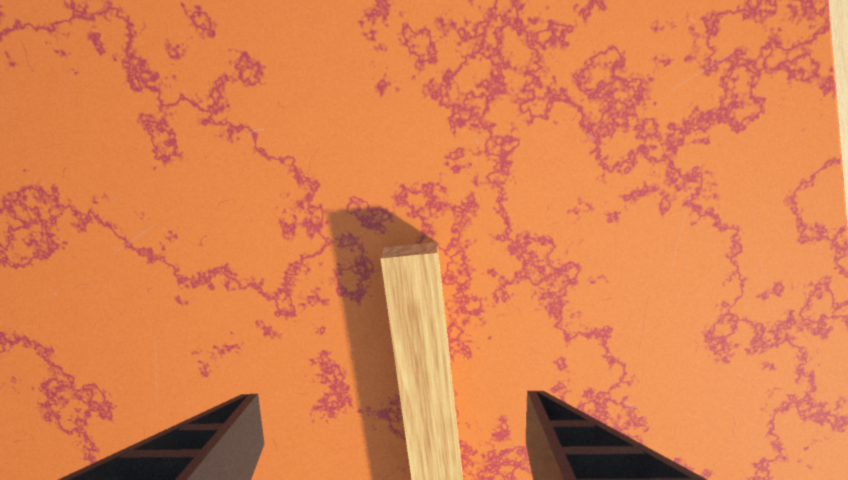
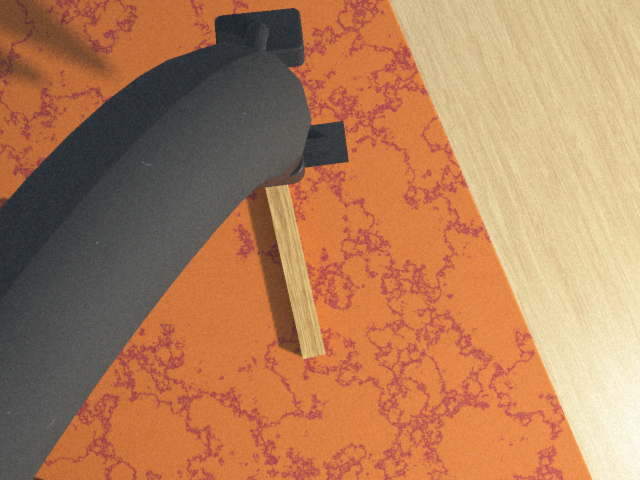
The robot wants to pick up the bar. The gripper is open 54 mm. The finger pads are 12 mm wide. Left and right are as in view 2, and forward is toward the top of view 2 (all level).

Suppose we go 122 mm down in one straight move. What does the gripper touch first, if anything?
The table
